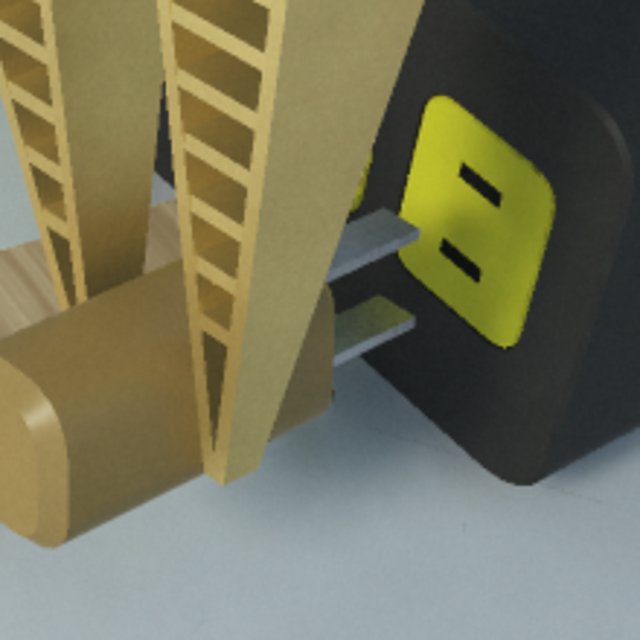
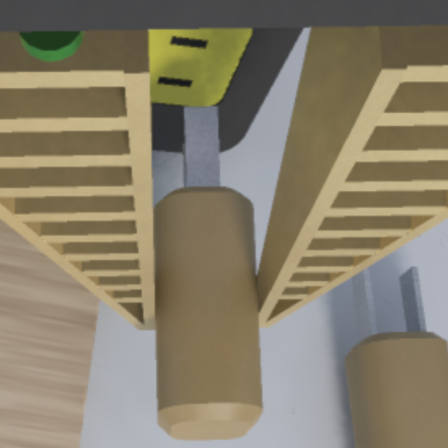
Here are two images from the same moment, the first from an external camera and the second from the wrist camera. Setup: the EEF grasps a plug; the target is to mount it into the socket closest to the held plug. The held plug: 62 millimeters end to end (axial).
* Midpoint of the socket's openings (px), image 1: [470, 223]
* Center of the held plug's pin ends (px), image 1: [401, 266]
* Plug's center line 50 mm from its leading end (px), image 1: [81, 418]
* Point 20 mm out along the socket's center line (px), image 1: [353, 278]
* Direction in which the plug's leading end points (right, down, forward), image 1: [0.79, -0.31, 0.52]
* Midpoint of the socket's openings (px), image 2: [181, 62]
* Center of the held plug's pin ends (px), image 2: [199, 126]
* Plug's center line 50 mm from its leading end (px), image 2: [207, 368]
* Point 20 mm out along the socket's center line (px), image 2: [184, 153]
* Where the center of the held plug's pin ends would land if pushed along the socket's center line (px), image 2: [197, 58]
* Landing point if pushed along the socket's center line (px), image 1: [488, 225]
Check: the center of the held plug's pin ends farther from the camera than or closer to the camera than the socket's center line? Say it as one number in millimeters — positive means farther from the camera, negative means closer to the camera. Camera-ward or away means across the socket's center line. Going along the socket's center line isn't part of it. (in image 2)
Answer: -1.0
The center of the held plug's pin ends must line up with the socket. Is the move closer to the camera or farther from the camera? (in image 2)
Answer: Farther
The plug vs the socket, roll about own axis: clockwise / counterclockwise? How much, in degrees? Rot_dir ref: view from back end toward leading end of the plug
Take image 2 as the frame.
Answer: Counterclockwise, 12 degrees
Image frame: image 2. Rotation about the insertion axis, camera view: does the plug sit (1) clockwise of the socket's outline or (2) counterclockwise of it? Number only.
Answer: 2
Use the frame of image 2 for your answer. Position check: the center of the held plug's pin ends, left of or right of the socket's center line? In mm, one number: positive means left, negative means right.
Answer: -3.1
